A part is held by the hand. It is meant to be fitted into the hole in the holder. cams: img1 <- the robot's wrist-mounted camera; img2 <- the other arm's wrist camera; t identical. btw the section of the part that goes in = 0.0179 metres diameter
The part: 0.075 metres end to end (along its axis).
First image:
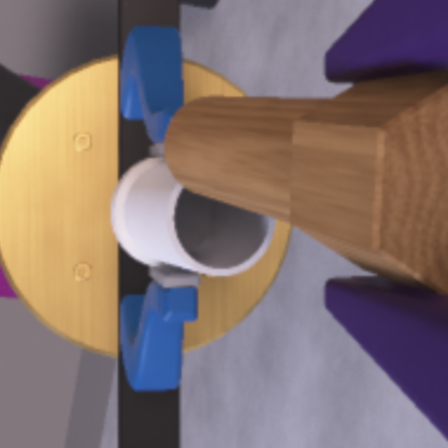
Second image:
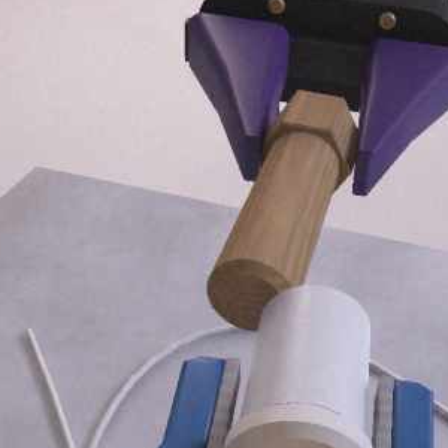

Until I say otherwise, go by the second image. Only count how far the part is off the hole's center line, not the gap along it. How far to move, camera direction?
2.6 mm away from the camera.
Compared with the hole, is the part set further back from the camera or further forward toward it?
Further forward
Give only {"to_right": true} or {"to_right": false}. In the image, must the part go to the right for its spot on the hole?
{"to_right": true}
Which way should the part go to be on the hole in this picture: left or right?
right
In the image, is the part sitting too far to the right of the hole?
No
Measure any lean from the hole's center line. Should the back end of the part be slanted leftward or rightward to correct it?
It should be slanted leftward.
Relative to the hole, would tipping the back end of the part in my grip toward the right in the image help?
No
